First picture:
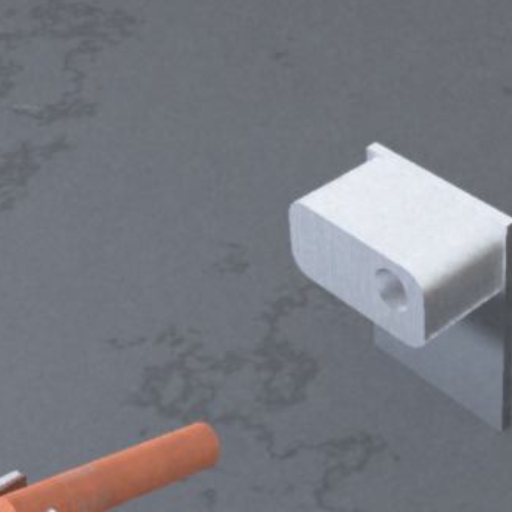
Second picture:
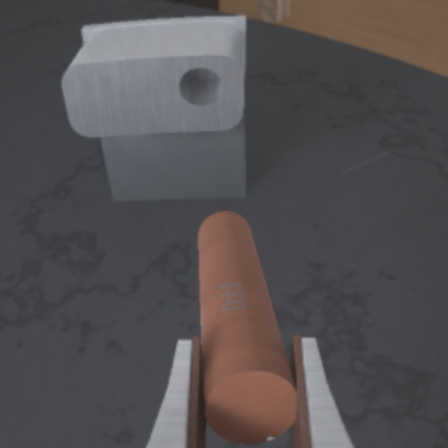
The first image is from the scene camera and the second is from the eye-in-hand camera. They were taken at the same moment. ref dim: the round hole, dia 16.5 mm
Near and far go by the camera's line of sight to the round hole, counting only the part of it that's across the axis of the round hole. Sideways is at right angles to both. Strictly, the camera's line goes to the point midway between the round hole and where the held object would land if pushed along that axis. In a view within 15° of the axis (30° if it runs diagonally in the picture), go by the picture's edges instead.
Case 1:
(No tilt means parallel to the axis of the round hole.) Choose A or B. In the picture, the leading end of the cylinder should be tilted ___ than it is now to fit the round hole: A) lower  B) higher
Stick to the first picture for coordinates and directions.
B

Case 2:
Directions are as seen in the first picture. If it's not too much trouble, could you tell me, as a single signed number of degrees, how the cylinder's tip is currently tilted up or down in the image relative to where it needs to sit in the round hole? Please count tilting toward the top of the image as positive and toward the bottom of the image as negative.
-10°

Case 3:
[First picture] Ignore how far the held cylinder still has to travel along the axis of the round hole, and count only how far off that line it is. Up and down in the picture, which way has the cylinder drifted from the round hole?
Down

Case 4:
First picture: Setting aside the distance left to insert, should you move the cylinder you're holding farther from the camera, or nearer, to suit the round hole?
Farther

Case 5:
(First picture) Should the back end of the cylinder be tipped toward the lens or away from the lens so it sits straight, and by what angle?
Away from the lens, 19°

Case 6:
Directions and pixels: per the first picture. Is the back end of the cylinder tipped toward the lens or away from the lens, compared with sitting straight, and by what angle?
Toward the lens, 19°

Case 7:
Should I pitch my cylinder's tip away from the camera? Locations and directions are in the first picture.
No.
